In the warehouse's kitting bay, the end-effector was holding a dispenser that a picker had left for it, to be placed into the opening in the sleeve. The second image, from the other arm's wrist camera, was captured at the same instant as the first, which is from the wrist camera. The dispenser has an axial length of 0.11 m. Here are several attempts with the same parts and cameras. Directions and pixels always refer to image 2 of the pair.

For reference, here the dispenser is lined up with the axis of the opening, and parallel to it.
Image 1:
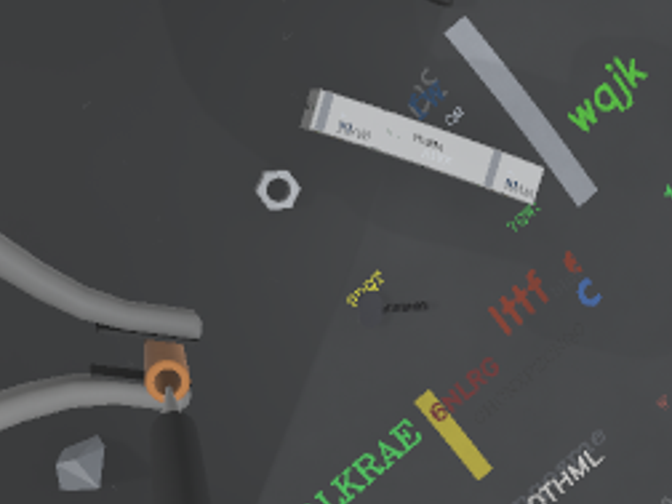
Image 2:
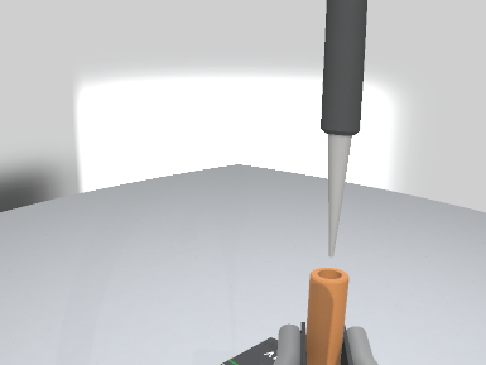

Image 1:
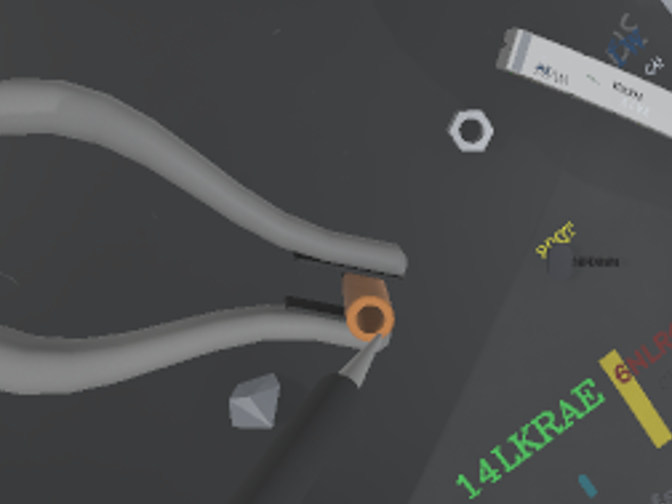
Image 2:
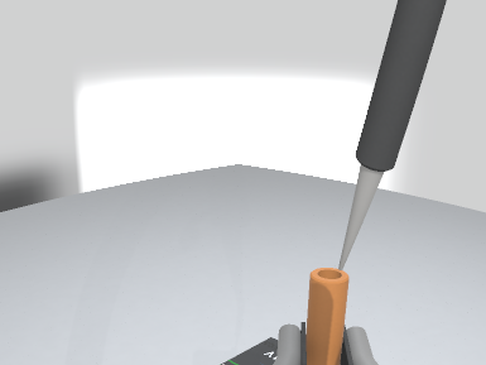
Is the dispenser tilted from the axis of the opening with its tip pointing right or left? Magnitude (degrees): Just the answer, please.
10° left

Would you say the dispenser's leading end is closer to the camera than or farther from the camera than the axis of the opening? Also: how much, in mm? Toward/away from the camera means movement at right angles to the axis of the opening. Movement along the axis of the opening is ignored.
2.8 mm farther

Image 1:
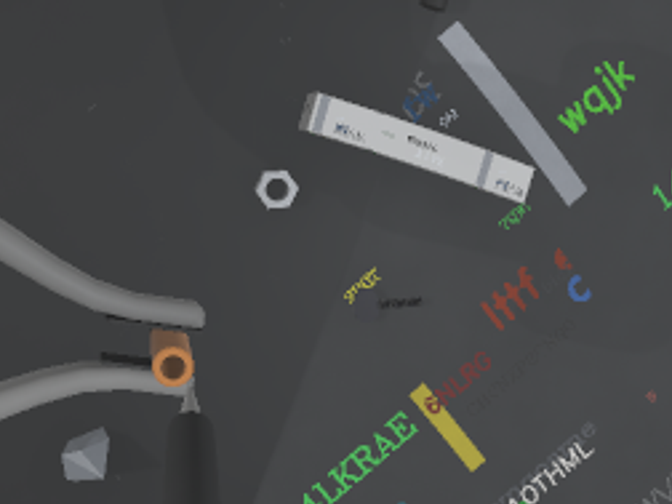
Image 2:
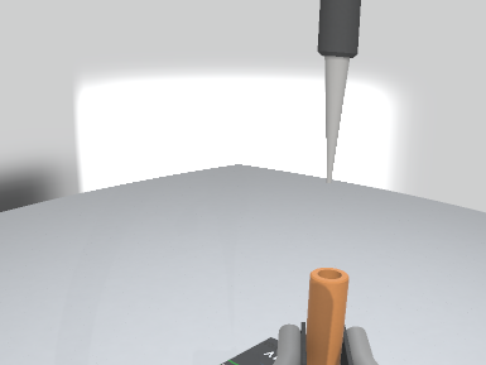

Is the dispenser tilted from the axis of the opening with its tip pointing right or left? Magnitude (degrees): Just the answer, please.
1° left

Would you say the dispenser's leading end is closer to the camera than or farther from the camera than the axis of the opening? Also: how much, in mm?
2.4 mm farther

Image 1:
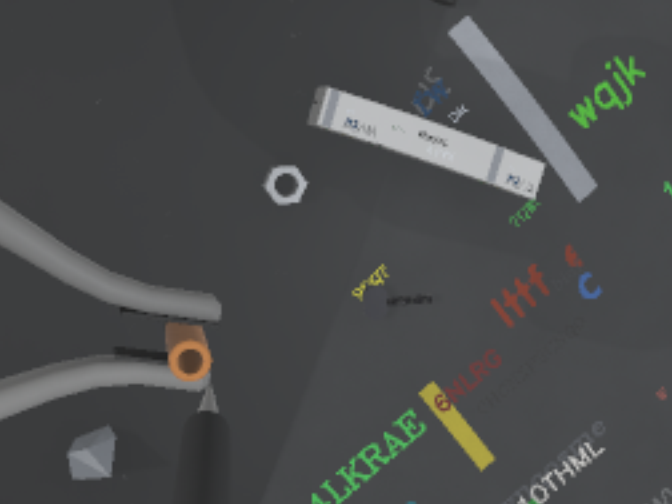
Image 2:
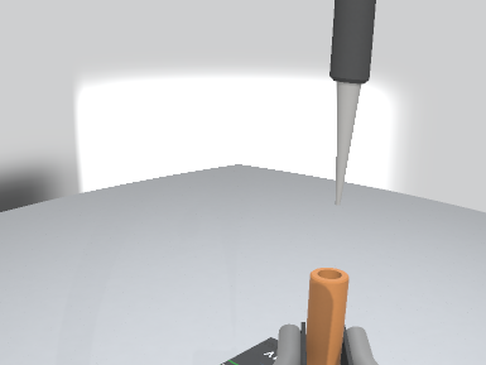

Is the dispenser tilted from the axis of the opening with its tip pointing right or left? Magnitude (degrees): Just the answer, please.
1° left

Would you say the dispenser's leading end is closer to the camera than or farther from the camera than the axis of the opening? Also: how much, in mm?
3.6 mm farther

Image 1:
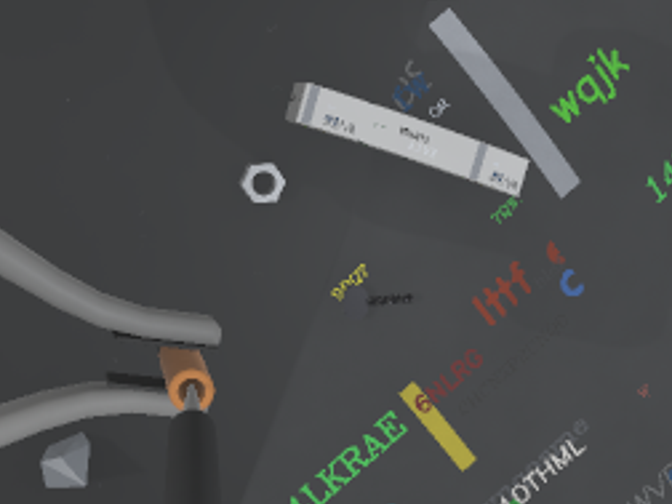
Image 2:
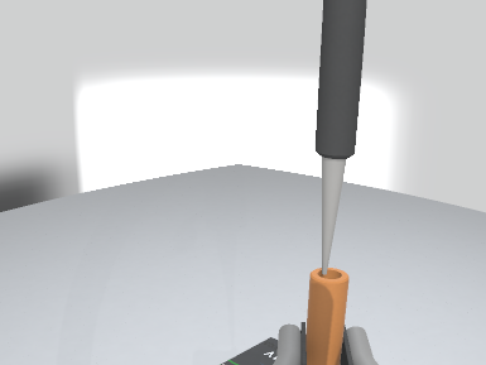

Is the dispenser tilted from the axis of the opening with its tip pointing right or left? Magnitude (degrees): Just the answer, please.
1° left

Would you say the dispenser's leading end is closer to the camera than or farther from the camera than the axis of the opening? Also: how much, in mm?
0.4 mm closer
